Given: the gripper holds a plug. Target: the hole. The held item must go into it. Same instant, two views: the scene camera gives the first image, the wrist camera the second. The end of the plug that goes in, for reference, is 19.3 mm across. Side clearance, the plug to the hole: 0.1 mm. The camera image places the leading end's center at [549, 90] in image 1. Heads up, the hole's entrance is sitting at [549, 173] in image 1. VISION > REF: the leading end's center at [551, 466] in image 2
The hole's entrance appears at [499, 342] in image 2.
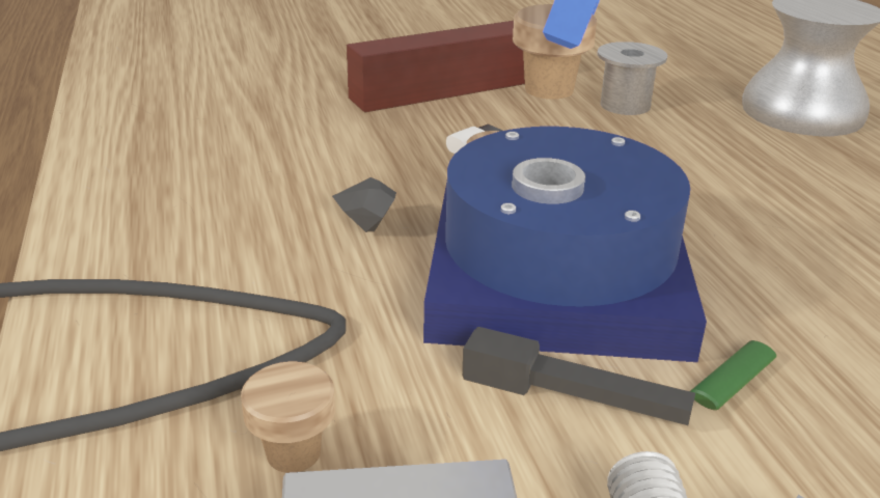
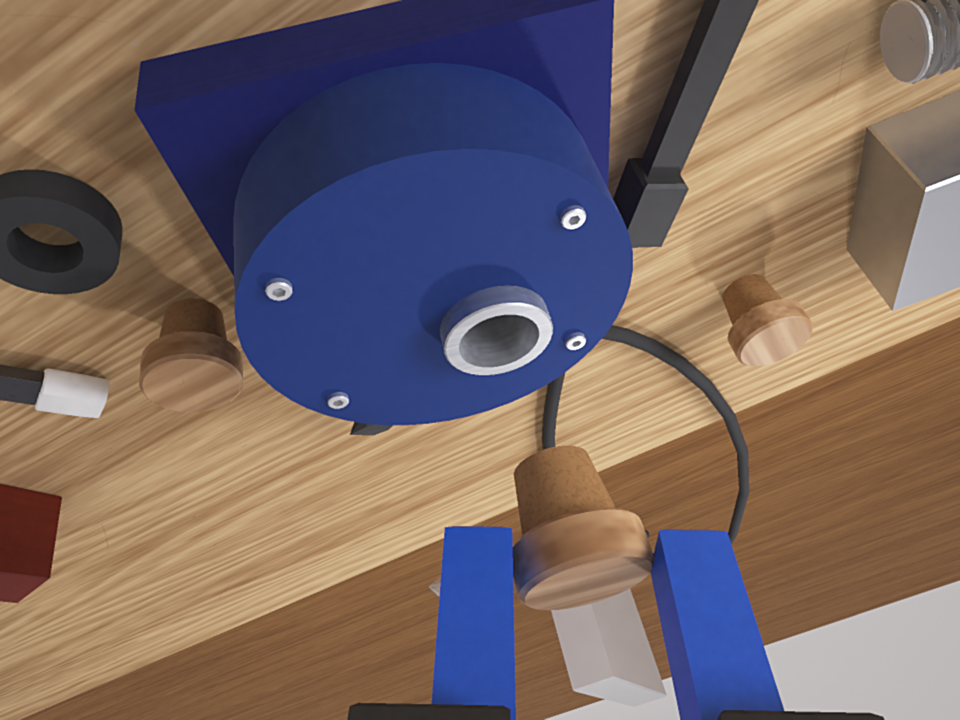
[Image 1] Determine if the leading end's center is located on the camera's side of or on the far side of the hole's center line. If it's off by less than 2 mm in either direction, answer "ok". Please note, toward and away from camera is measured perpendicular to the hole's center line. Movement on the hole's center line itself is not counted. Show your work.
Image 1: leading end at [549, 90], hole at [549, 173]
Image 2: leading end at [551, 466], hole at [499, 342]
Let g be the gap along the axis, d the offset away from image 1's camera, and s the offset to the right in image 1
s ≈ -2.5 mm
In image 1 it looks 28.2 mm out along the axis: 0.9 g + 0.44 d = 28.2
In image 2 it looks 3.0 mm across the axis (right is positive): -0.99 d + 0.12 s = 3.0
Solving: g = 33.0 mm, d = -3.3 mm
Answer: camera's side
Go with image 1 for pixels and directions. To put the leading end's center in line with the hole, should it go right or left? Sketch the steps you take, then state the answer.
Leading end at [549, 90], hole at [549, 173]
Gap along the axis ≈ 33.0 mm
Pushed straight in, it lands at [541, 176]
Its miss has a component of 7.0 px left
Scale that way ≈ 2.77 px/mm
Offset = 7.0 / 2.77 = 2.5 mm
Answer: right
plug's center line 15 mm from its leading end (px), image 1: [552, 47]
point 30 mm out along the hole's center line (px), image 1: [556, 95]
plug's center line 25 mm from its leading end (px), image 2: [587, 580]
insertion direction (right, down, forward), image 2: [-0.21, -0.78, 0.59]
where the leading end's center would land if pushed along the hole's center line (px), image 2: [513, 345]
